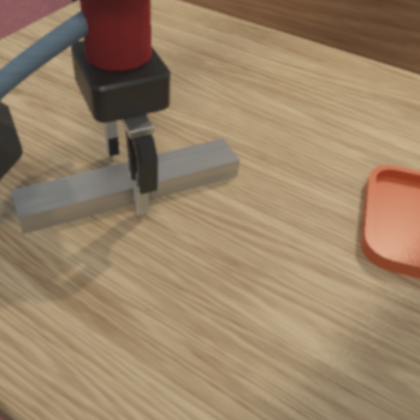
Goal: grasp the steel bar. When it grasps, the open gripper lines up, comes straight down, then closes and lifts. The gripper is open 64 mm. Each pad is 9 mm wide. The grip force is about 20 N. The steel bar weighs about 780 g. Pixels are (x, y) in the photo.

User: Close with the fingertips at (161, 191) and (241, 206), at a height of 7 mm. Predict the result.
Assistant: A finger hits the steel bar on the way in.
